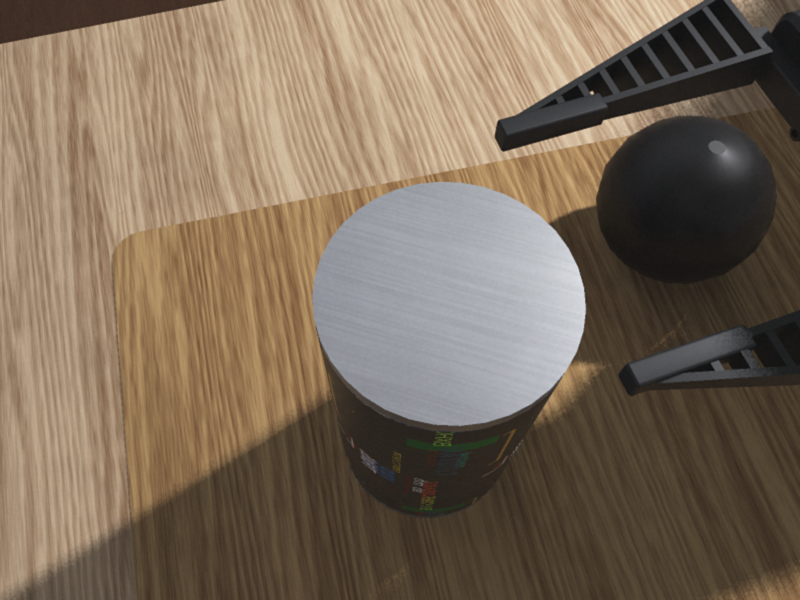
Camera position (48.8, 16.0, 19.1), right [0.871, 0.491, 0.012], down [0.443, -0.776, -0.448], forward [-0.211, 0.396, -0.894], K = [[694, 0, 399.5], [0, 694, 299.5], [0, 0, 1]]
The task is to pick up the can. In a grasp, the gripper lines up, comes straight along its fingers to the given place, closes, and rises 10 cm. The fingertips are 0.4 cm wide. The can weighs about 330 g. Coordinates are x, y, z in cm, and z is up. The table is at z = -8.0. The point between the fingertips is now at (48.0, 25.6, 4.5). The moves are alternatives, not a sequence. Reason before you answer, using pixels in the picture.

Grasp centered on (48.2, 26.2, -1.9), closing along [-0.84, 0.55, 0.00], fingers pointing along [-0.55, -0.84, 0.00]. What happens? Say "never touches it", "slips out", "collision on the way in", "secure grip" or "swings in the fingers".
Open fingertips: (478, 259) and (586, 426)
Their height above the table: 6.1 cm
Way in: a finger hits the ball at (748, 137).
Answer: collision on the way in

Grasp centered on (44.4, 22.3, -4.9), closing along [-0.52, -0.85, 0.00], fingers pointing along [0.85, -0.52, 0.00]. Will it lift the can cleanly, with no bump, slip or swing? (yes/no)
Open fingertips: (287, 455) and (452, 368)
Their height above the table: 3.1 cm
Way in: a finger hits the can at (427, 323).
Answer: no
